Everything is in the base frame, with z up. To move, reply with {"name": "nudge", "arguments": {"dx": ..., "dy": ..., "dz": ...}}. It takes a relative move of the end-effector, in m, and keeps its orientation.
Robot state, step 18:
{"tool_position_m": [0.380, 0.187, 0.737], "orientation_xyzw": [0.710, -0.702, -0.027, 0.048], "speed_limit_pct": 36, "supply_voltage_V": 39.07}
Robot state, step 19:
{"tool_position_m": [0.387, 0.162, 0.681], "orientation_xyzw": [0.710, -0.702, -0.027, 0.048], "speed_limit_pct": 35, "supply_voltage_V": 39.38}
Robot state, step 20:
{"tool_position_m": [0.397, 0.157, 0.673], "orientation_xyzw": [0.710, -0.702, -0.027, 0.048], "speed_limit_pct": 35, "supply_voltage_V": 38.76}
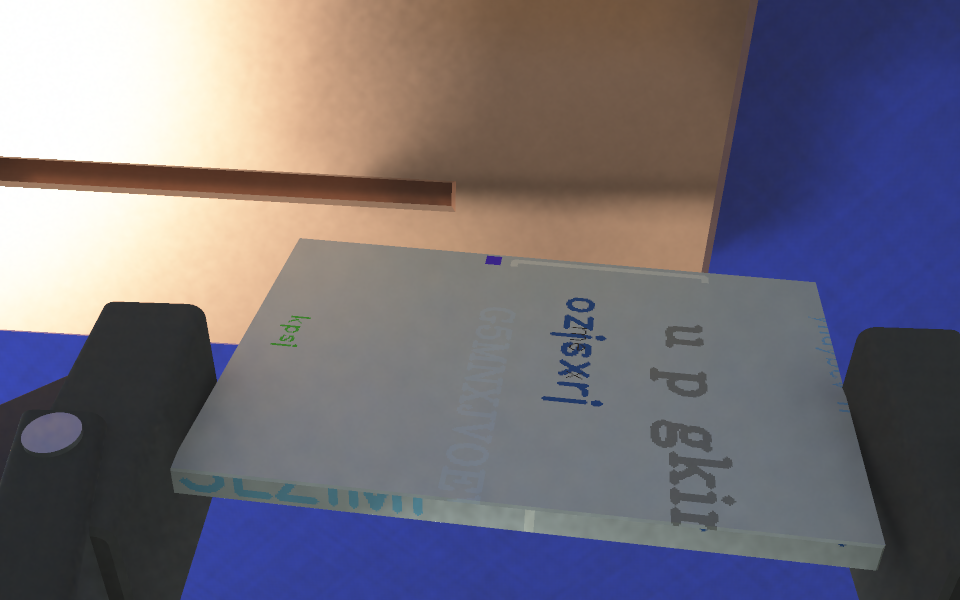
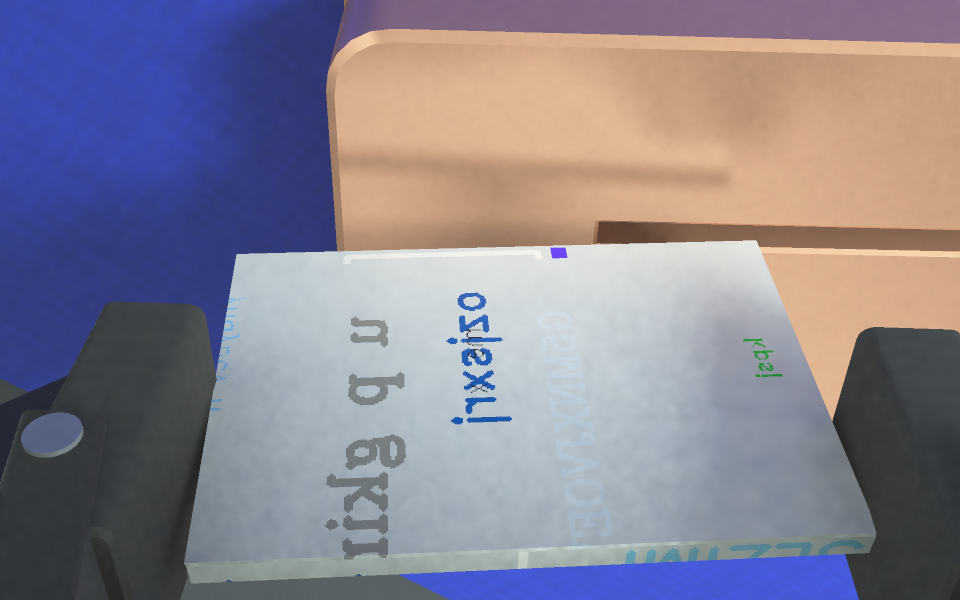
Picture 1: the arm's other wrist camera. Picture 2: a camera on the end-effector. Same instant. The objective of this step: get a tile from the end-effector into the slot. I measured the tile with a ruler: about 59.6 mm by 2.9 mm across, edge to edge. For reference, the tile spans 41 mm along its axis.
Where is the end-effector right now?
[0.397, 0.157, 0.673]
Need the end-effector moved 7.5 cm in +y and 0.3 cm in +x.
{"name": "nudge", "arguments": {"dx": 0.003, "dy": 0.075, "dz": 0.000}}
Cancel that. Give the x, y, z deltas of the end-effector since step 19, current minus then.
[0.010, -0.005, -0.008]
